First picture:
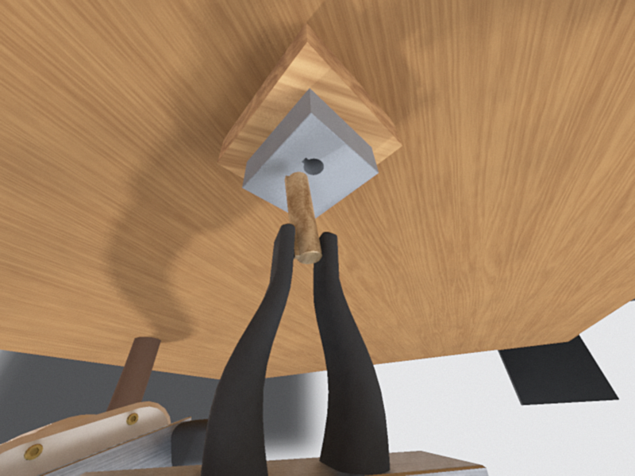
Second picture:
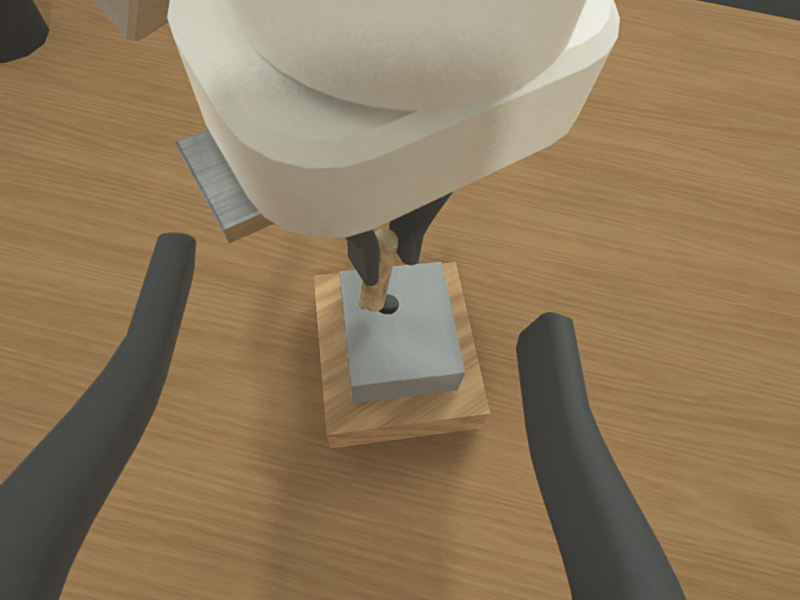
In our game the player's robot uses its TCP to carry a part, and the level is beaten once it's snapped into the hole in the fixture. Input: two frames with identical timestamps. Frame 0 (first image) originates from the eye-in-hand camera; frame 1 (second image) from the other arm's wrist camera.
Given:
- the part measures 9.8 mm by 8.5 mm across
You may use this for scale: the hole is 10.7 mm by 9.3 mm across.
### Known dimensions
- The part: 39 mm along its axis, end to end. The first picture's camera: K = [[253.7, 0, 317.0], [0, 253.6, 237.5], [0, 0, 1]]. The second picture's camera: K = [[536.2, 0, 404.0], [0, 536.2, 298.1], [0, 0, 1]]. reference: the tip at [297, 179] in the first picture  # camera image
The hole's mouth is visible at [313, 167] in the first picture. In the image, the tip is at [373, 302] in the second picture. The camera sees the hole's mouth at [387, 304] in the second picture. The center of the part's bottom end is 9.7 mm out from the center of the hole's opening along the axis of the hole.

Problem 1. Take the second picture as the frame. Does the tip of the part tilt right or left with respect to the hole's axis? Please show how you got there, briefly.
Tip at [373, 302]
30 mm back along its center line: [382, 254]
If it were straight, that would be at [374, 259]
The difference has a component of 8.1 px right
At about 3.04 px/mm, that's 8.1 / 3.04 = 2.7 mm
Its rear end leans asin(2.7 / 30) = 5° that way, so its tip points left
=> left

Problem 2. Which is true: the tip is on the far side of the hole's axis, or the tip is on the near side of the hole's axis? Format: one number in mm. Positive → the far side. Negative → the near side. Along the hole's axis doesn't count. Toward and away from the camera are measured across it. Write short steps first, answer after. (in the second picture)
The second picture: tip at [373, 302], hole at [387, 304]
The first picture: tip at [297, 179], hole at [313, 167]
Let g be the gap along the axis, d the offset away from the second picture's camera, and s the offset to the right in the second picture
s ≈ -5.5 mm
In the second picture it looks 0.4 mm out along the axis: 0.47 g + 0.88 d + 0.02 s = 0.4
In the first picture it looks 4.6 mm out along the axis: 0.63 g - 0.45 d + 0.64 s = 4.6
Solving: g = 9.6 mm, d = -4.6 mm
=> -4.6

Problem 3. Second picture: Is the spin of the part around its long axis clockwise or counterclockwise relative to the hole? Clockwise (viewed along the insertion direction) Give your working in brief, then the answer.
Across its tip, its midline runs from [361, 307] to [384, 297]
Matched to the hole, that would run from [360, 302] to [385, 301]
So it's rolled about 23° counterclockwise
=> counterclockwise

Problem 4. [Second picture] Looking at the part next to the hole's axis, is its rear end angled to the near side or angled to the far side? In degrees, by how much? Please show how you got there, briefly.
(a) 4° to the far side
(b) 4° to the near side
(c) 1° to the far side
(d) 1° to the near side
If it were straight, the part would be seen about 28° from end-on
It's seen about 32° from end-on
Its rear end leans 32 - 28 = 4° to the far side, so its tip points to the near side
=> a

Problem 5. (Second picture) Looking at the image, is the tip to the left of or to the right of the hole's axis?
left

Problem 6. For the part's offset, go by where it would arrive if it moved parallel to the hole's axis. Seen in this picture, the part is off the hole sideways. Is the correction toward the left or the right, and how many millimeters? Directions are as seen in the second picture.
Toward the right, 5.5 mm

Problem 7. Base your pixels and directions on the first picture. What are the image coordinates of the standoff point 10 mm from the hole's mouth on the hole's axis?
[314, 182]

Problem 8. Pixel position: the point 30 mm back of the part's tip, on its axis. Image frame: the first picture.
[306, 237]

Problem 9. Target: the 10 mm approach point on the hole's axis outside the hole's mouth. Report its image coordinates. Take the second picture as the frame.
[388, 291]

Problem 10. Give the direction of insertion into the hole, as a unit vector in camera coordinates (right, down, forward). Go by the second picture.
[-0.06, 0.48, 0.88]

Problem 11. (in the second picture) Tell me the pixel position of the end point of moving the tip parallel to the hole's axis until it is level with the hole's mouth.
[372, 313]

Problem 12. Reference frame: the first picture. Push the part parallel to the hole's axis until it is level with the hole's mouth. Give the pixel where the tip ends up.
[297, 164]
